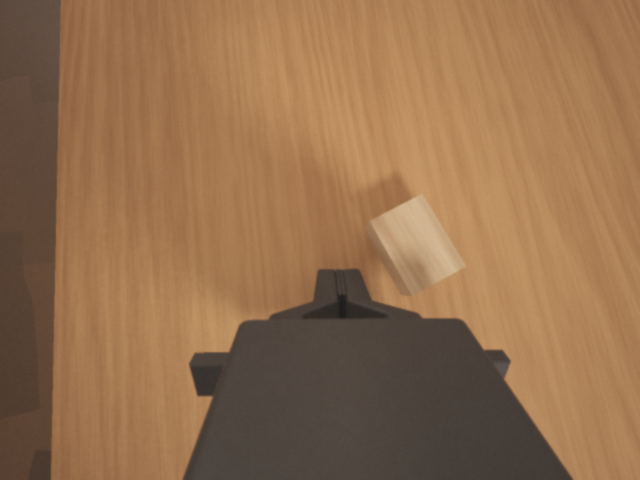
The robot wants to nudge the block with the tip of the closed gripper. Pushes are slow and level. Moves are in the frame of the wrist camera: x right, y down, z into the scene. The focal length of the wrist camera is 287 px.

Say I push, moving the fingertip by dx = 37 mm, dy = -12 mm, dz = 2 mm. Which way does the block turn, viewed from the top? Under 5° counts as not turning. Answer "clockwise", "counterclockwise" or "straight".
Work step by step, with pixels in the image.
The push goes from (338, 285) to (407, 262).
In the image, it goes mostly right.
The center of mass is at (411, 246).
The push's line passes below the center of mass.
Pushing right, below the center of mass, turns it counterclockwise.
Answer: counterclockwise

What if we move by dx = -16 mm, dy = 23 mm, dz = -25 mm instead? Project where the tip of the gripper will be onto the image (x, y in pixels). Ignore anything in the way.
(305, 346)

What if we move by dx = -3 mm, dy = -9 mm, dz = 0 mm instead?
(333, 267)
